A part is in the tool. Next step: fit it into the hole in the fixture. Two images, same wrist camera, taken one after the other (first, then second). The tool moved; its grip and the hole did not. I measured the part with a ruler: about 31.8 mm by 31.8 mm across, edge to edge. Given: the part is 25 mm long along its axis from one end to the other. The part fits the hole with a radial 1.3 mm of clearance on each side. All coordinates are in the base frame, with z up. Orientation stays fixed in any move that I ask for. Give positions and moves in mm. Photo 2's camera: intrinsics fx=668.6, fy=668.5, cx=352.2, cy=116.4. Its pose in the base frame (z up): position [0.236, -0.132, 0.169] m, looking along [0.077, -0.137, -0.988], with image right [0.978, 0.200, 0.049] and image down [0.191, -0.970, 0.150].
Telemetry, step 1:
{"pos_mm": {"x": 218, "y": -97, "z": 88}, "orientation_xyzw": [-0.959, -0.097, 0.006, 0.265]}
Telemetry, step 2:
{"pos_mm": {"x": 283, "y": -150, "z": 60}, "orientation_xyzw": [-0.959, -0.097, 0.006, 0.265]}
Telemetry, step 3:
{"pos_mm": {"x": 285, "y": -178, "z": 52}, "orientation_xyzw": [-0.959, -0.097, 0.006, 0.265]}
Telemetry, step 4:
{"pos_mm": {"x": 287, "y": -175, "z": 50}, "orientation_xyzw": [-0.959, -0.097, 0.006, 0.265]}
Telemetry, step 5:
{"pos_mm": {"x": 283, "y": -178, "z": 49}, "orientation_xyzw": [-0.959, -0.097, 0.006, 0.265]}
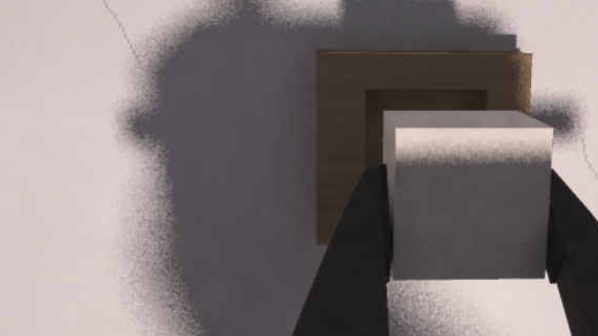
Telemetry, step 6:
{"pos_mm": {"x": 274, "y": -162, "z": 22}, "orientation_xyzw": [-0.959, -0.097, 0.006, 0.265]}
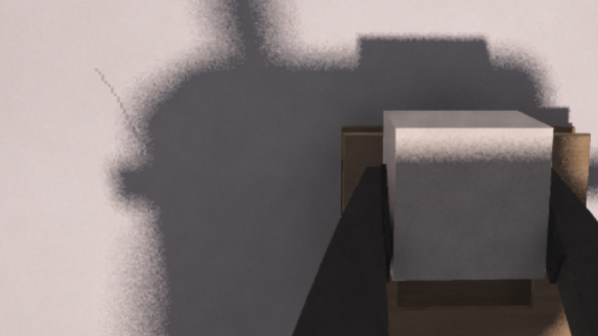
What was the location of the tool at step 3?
{"x": 285, "y": -178, "z": 52}
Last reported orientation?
[-0.959, -0.097, 0.006, 0.265]
